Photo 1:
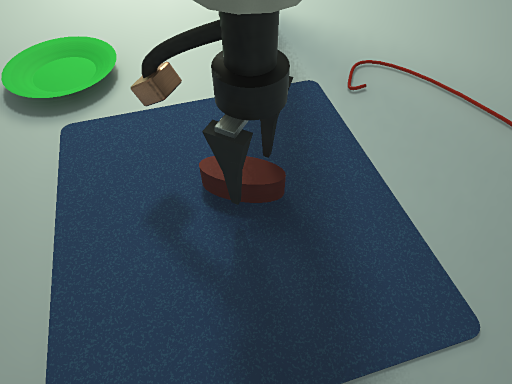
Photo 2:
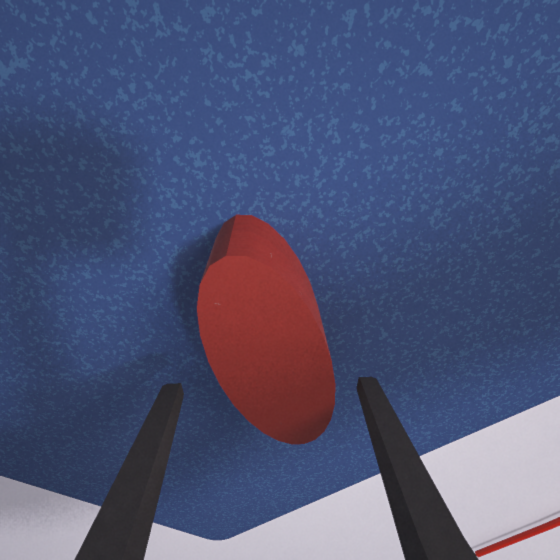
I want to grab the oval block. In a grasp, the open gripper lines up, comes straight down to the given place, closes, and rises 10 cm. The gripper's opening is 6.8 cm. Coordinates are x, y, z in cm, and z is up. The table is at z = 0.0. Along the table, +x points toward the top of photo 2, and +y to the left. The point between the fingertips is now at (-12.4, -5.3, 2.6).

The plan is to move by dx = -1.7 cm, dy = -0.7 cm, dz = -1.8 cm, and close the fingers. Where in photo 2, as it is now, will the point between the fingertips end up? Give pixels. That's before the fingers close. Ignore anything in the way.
(285, 376)

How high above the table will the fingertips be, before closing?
0.8 cm

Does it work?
Yes
